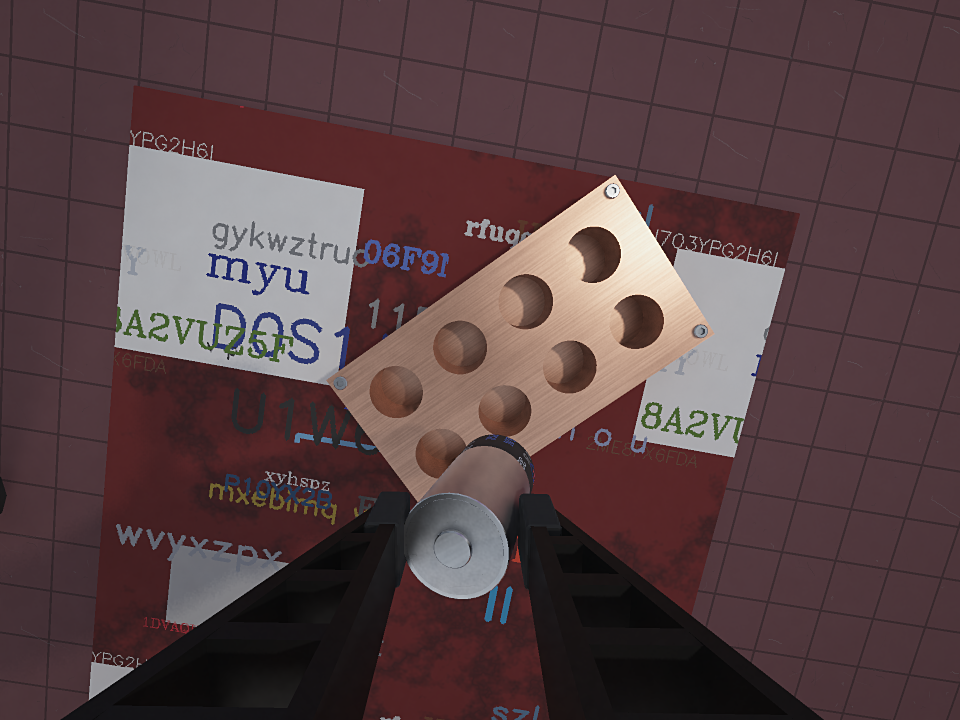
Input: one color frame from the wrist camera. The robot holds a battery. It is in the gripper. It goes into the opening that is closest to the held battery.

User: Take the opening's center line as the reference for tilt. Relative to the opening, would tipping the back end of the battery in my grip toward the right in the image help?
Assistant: Yes
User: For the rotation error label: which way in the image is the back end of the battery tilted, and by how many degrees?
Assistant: Left, 13.6°
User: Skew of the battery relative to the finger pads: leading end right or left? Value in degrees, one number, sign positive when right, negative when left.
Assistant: 13.6
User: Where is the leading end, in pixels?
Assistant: [495, 471]
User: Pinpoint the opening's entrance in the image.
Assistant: [504, 411]
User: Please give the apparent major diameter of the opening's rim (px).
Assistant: 53
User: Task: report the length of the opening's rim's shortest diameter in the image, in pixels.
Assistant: 51
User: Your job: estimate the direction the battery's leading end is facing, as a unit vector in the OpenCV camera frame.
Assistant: [0.24, -0.13, 0.96]
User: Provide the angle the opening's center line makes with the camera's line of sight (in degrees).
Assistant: 14.0
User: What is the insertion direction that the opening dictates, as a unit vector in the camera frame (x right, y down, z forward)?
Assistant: [0.00, -0.14, 0.99]
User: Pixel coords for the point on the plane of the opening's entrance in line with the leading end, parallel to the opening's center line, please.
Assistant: [489, 412]
